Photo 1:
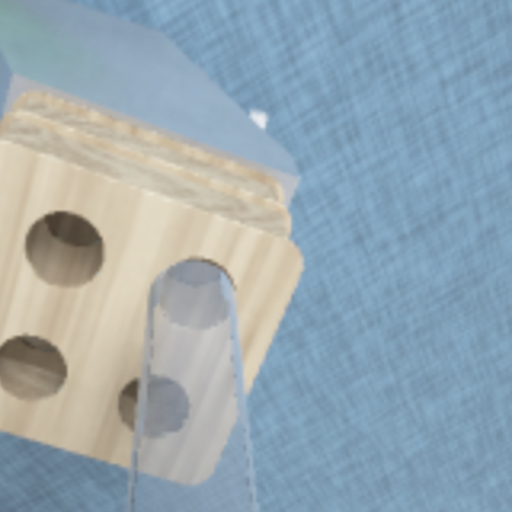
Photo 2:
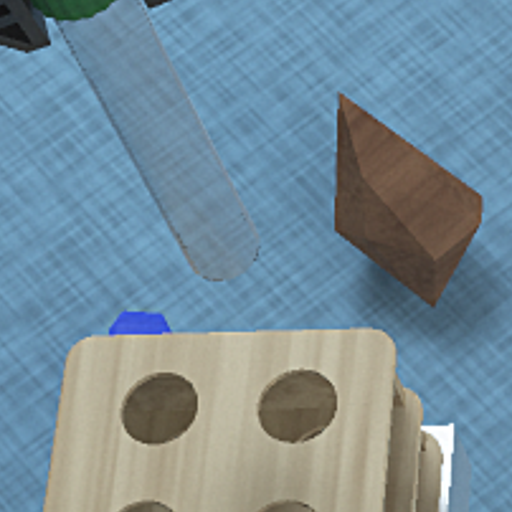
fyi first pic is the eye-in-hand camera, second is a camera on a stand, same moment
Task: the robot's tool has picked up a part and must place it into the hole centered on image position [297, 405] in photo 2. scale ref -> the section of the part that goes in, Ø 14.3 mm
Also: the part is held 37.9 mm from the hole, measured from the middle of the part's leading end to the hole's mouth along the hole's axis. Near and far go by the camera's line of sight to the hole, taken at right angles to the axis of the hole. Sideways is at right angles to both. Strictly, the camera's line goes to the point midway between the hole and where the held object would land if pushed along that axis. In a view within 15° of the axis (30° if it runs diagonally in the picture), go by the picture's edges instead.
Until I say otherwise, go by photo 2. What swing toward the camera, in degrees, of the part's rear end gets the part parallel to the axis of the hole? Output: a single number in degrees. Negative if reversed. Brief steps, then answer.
Tip at (224, 250)
50 mm back along its center line: (149, 109)
If it were straight, that would be at (149, 109)
The difference has a component of 0.0 px away from the camera
At about 4.56 px/mm, that's 0.0 / 4.56 = 0.0 mm
Its rear end leans asin(0.0 / 50) = 0° that way
Final answer: 0
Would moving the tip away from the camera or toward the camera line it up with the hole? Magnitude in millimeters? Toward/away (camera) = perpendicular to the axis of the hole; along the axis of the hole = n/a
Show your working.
Photo 2: tip at (224, 250), hole at (297, 405)
Photo 1: tip at (191, 299), hole at (196, 295)
Let g be the gap along the axis, d the offset away from photo 2's camera, and s the offset to the right in photo 2
s ≈ 1.7 mm
In photo 2 it looks 32.1 mm out along the axis: 0.51 g + 0.86 d = 32.1
In photo 1 it looks 0.7 mm out along the axis: 0.38 g - 0.91 d - 0.15 s = 0.7
Solving: g = 38.0 mm, d = 14.8 mm
Final answer: toward, 14.8 mm
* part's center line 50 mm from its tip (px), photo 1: (191, 468)
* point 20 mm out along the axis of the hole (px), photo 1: (197, 336)
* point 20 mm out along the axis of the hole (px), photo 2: (271, 358)
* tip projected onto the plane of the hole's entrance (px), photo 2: (274, 344)
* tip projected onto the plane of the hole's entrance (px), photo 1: (191, 224)
